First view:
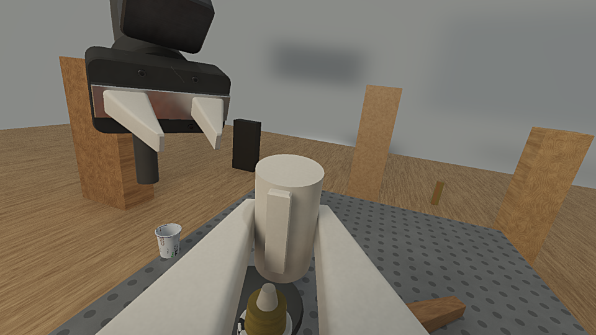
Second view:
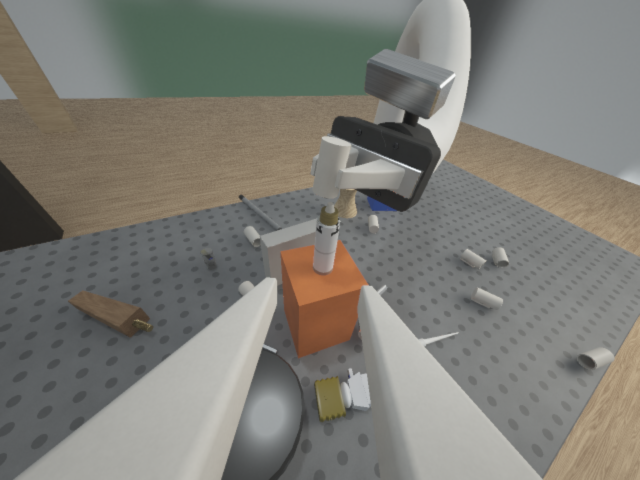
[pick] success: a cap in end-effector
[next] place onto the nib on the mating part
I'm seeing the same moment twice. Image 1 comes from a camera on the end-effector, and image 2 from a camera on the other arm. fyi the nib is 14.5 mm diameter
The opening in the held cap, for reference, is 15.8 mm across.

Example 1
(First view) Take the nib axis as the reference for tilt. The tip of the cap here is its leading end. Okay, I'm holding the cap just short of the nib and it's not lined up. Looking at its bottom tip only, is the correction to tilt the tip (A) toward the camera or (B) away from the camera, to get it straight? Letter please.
A
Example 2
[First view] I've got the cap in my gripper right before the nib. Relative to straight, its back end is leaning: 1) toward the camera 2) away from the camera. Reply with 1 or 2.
1
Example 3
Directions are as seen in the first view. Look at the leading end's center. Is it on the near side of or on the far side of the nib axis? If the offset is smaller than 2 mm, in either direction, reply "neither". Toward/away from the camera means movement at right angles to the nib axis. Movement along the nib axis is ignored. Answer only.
Far side
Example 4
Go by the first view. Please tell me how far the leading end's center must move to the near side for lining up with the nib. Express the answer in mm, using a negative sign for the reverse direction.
3.4
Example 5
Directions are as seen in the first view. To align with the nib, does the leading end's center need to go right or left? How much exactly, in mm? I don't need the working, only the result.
Left, 3.6 mm
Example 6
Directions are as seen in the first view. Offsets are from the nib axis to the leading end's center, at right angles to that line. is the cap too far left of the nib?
no
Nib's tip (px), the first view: [268, 287]
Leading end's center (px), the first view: [282, 259]
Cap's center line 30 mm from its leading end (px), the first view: [289, 182]
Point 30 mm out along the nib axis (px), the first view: [276, 206]
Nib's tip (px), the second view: [330, 203]
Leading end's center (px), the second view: [325, 192]
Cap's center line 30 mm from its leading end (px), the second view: [334, 148]
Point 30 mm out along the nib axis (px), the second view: [335, 163]
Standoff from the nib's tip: 8.9 mm
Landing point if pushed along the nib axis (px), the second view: [324, 203]
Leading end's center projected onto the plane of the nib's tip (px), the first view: [280, 281]
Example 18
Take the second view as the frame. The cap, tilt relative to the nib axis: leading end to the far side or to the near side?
Near side
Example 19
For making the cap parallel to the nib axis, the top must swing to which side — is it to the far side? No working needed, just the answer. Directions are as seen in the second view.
No
